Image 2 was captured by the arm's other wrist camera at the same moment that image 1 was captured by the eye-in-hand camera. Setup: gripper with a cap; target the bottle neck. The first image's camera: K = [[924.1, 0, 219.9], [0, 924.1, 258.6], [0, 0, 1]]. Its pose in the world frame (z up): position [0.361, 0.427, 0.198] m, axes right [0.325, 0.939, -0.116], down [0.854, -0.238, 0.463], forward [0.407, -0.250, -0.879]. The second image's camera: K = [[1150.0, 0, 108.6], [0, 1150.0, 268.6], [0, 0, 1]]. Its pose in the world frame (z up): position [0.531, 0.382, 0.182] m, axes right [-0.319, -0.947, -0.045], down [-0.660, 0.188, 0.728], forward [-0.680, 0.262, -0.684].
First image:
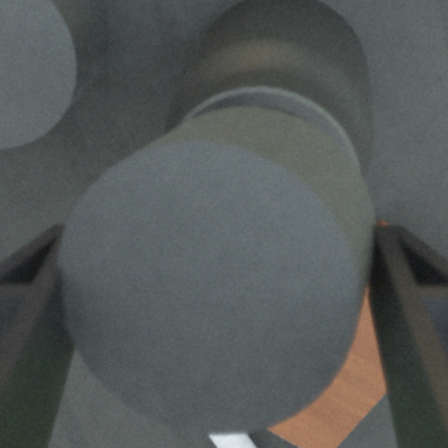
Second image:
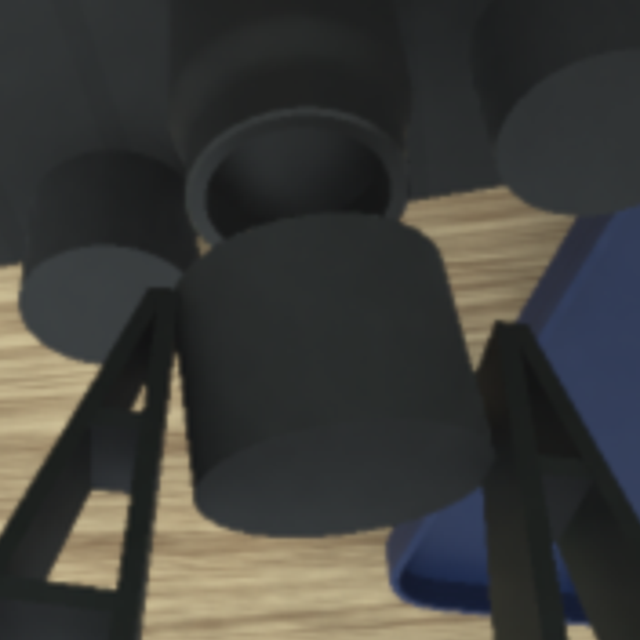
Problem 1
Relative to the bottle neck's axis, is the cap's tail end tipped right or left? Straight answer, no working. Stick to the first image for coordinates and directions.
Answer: Left

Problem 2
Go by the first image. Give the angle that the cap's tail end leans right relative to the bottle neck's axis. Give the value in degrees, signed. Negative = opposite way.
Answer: -8

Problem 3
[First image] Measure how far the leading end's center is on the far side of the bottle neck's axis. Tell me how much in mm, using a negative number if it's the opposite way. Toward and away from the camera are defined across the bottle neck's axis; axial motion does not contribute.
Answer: -0.2

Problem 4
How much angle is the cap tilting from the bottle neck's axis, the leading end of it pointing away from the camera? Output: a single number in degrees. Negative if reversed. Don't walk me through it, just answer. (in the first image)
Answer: 9
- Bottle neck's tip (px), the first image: [259, 185]
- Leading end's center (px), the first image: [249, 232]
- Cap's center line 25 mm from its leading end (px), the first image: [209, 286]
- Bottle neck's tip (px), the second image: [297, 198]
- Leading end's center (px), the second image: [306, 290]
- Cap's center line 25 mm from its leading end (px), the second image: [338, 460]
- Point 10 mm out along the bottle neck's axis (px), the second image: [302, 247]
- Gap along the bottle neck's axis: 18.0 mm
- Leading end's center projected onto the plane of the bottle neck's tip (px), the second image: [297, 200]
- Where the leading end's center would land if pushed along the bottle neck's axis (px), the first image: [259, 184]
